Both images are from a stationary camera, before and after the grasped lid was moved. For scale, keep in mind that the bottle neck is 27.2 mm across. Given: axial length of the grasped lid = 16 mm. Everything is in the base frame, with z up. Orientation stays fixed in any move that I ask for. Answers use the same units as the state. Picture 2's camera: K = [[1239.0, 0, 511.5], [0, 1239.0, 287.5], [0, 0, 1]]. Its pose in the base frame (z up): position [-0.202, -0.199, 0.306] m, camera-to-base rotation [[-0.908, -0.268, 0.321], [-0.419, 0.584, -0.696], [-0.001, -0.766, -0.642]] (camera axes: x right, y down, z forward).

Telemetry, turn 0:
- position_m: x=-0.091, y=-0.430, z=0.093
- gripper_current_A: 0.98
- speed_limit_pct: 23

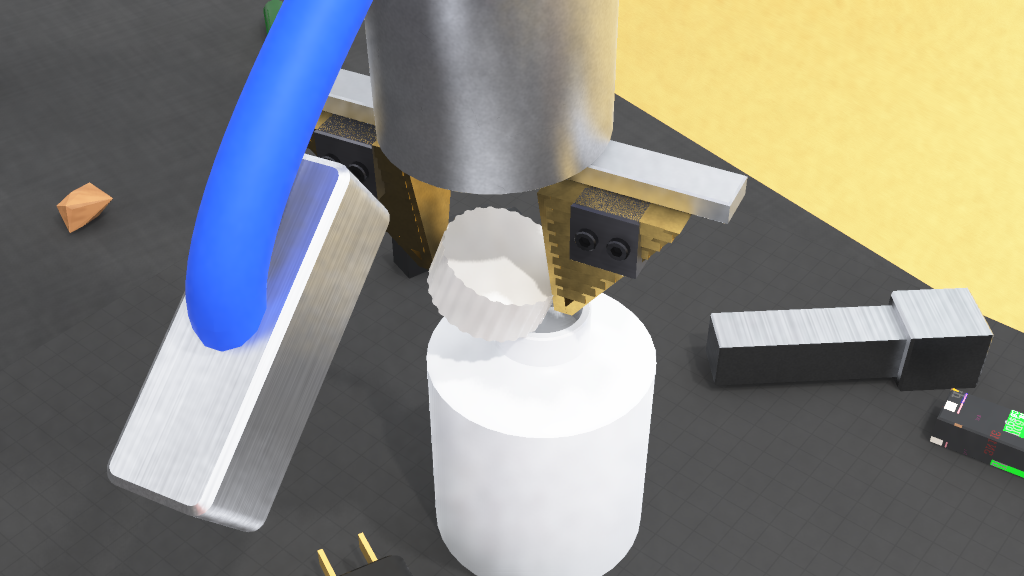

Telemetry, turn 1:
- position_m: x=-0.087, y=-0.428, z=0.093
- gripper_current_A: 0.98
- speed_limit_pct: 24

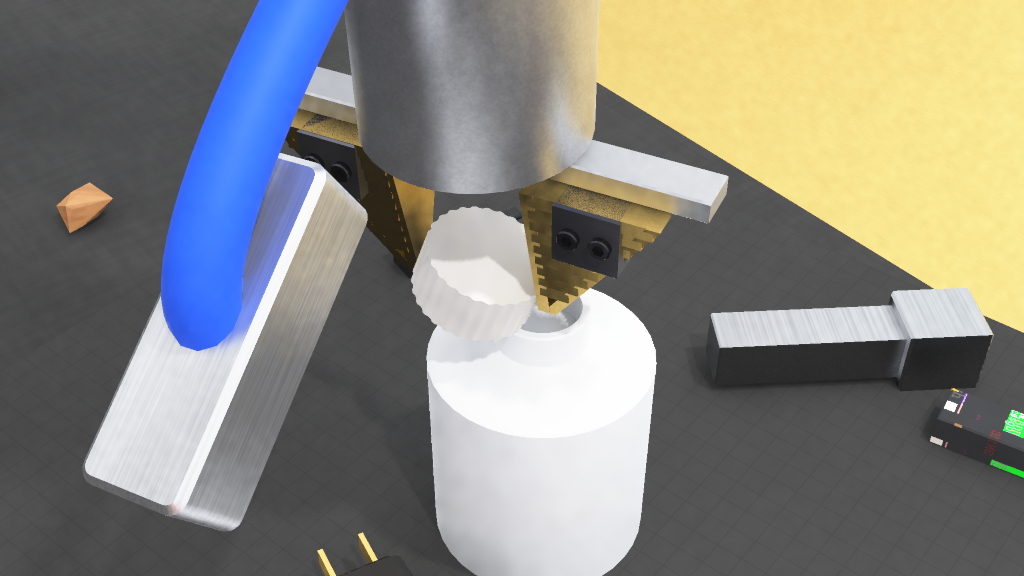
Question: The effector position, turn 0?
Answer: x=-0.091, y=-0.430, z=0.093
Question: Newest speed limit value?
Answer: 24%
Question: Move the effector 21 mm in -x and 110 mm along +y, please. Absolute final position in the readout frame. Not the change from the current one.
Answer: x=-0.108, y=-0.318, z=0.093
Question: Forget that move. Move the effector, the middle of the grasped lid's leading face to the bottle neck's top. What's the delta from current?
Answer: x=-0.017, y=-0.009, z=-0.006
